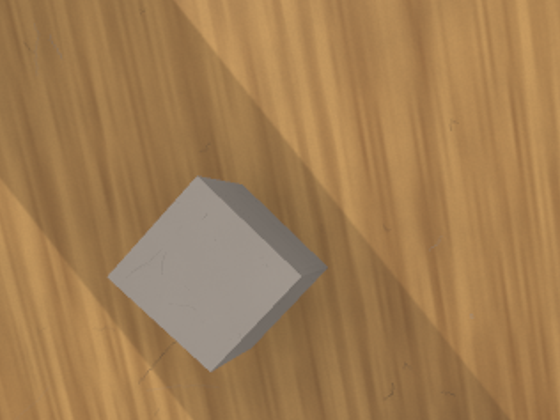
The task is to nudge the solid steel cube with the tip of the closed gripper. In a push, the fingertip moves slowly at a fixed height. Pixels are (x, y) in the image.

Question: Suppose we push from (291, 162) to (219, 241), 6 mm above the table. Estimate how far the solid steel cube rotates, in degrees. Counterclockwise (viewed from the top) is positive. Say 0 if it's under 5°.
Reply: 46
